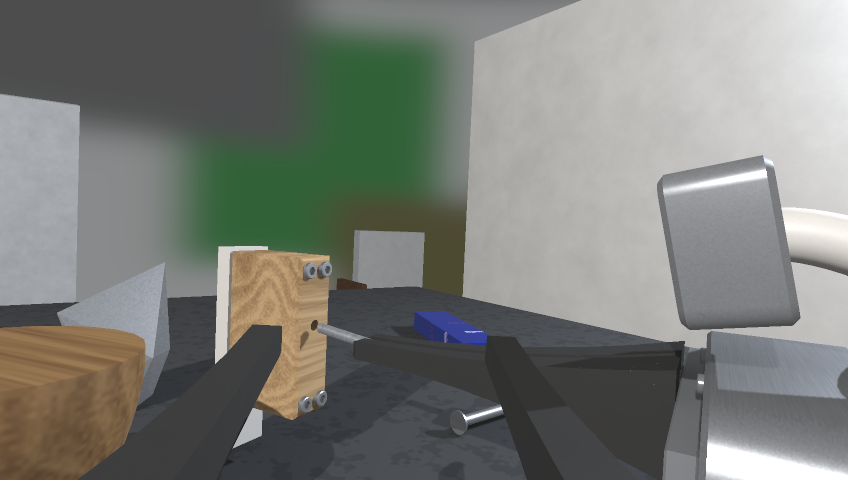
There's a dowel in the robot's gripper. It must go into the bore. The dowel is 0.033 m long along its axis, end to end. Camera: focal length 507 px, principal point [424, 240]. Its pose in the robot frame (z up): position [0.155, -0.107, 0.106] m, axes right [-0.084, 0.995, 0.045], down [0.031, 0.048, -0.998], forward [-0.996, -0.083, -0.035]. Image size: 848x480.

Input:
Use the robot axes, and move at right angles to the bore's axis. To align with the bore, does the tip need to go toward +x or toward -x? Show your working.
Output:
Move toward the bottom of the picture ≈ -0.4 mm, along [0.25, -0.11, -0.96]
Move further from the camera ≈ 1.5 mm, along [-0.87, 0.40, -0.27]
x: -0.4 × 0.25 + 1.5 × -0.87 = -1.4 mm
Final answer: -x

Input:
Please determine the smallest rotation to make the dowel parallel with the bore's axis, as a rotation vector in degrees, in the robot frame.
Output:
[6, -3, 0]

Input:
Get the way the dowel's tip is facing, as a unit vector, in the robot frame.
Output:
[-0.42, -0.90, 0.11]

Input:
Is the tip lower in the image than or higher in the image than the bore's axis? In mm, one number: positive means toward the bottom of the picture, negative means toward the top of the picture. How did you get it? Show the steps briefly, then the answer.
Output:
Tip at [319, 327], bore at [314, 325]
Gap along the axis ≈ 4.1 mm
Pushed straight in, it lands at [312, 326]
Its miss has a component of 1.0 px toward the bottom of the picture
Scale that way ≈ 2.45 px/mm
Offset = 1.0 / 2.45 = 0.4 mm
Final answer: 0.4

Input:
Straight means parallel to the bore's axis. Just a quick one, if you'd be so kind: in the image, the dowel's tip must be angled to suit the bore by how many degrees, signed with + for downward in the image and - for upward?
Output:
+6°

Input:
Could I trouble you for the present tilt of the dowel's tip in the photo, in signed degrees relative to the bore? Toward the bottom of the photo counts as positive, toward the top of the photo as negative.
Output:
-6°

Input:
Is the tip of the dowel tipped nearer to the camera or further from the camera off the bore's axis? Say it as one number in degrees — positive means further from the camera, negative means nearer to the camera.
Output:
-2

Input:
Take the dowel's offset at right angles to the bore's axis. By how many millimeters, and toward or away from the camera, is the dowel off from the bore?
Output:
1.5 mm toward the camera.
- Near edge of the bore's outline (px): [311, 324]
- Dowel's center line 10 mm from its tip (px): [338, 333]
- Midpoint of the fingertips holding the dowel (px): [363, 345]
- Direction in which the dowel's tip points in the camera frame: [-0.86, -0.17, 0.49]
